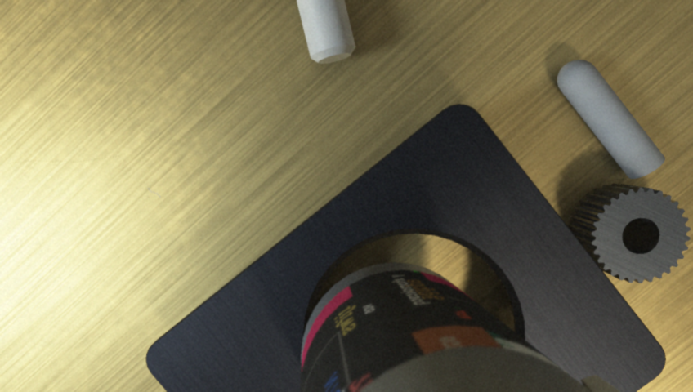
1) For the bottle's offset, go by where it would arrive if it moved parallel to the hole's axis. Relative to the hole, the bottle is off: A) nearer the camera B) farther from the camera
B
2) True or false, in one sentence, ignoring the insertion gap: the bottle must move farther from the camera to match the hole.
False, it must not move farther from the camera.
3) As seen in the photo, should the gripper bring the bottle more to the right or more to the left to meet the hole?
It should bring it more to the right.
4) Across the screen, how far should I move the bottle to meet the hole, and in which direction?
7.2 mm to the right
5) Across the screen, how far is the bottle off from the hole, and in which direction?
7.2 mm to the left
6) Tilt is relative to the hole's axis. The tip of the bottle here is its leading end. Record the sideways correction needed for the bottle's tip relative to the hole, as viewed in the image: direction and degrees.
Right, 7°
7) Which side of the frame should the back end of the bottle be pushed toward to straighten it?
Left
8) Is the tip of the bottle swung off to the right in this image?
No.
